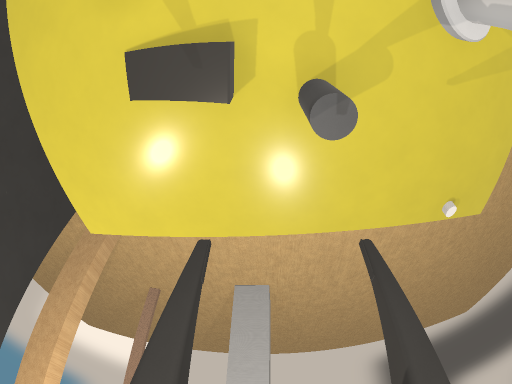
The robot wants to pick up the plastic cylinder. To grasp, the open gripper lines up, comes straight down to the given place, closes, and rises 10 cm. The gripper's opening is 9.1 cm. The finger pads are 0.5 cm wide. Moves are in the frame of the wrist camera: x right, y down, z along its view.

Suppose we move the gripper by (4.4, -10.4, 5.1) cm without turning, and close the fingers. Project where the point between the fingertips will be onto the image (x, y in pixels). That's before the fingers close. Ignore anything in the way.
(328, 106)

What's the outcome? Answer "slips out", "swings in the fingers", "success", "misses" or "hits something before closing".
success
